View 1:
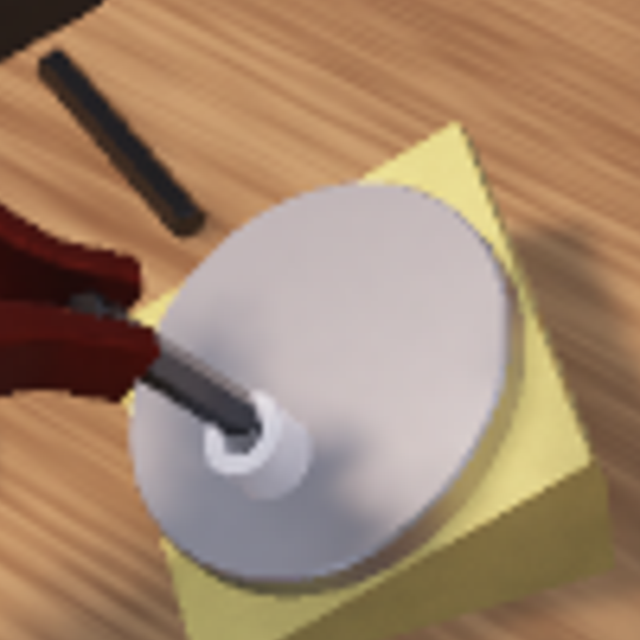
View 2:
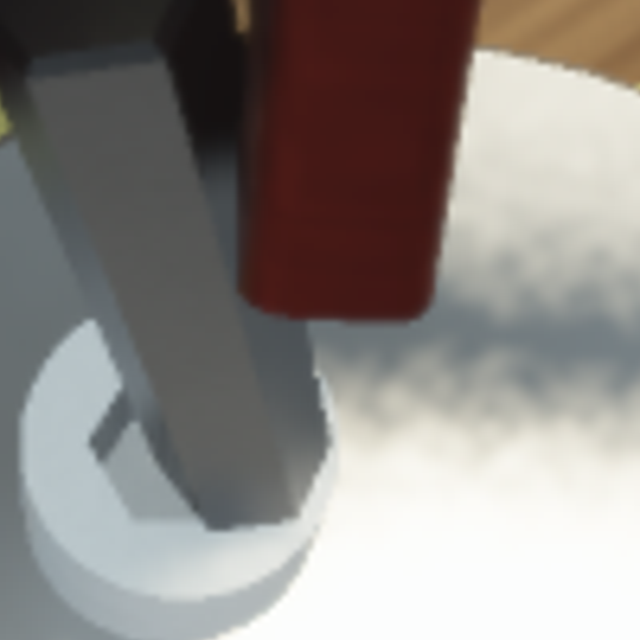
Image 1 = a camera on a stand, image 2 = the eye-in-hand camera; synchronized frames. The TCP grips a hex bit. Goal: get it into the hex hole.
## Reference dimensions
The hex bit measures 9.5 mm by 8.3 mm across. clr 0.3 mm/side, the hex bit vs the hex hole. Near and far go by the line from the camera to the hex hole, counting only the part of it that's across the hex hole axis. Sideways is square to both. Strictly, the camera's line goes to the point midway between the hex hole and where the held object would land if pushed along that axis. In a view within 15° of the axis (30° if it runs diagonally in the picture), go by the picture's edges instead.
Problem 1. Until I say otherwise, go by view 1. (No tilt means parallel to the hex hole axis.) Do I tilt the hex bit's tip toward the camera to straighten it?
Yes.
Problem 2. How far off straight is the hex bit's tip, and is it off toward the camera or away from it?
8°, away from the camera
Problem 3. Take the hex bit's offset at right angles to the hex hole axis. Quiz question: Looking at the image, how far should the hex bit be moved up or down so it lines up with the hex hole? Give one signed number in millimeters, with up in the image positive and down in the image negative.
-2.4 mm
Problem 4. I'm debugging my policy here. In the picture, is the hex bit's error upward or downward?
Upward
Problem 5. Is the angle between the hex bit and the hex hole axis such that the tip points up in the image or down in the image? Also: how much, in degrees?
4° up
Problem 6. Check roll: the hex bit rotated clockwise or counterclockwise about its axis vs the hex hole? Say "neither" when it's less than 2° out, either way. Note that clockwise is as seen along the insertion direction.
counterclockwise
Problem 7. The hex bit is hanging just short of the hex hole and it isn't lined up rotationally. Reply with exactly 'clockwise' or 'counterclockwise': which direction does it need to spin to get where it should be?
clockwise
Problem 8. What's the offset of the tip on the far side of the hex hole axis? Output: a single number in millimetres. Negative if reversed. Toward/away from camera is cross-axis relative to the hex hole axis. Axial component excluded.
2.7
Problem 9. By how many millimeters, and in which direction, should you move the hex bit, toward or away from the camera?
2.7 mm toward the camera
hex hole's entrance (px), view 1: (242, 433)
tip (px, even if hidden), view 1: (240, 415)
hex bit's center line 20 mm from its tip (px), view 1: (192, 384)
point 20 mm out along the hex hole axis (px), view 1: (191, 389)
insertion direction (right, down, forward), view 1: [0.48, 0.58, 0.66]
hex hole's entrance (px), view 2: (181, 443)
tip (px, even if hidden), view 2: (245, 457)
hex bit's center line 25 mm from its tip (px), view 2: (197, 309)
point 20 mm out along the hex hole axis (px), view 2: (198, 331)
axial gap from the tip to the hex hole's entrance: 0.8 mm
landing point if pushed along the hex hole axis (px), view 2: (244, 460)
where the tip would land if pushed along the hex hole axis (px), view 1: (242, 417)
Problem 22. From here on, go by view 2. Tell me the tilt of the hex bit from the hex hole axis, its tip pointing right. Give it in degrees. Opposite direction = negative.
9
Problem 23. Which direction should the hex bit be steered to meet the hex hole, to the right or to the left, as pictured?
It should be steered to the left.
